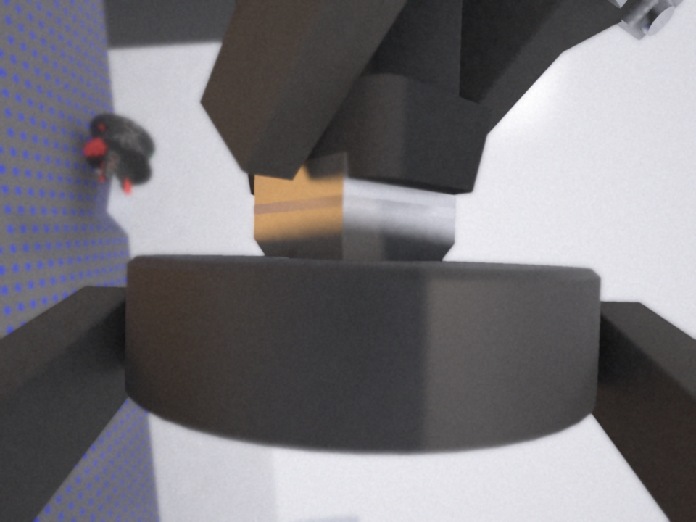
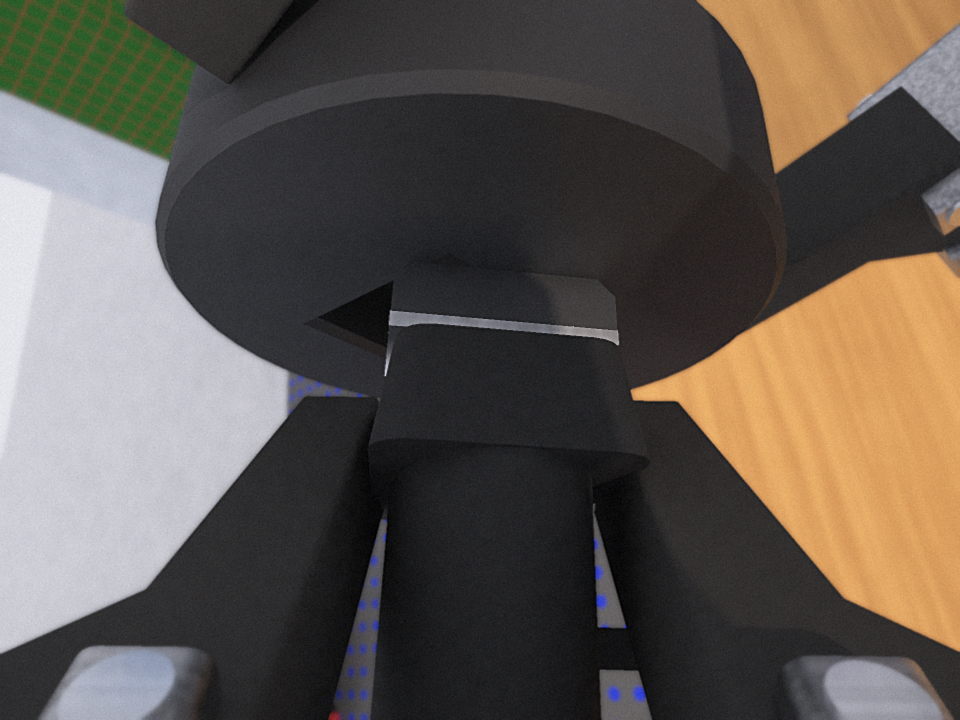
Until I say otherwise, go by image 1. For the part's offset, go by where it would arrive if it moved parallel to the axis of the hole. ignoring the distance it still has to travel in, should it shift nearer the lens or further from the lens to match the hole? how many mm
further from the lens, 7.0 mm
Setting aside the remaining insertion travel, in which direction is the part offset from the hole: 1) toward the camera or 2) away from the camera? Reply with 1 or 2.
1
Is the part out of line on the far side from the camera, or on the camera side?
On the camera side, 7.0 mm.
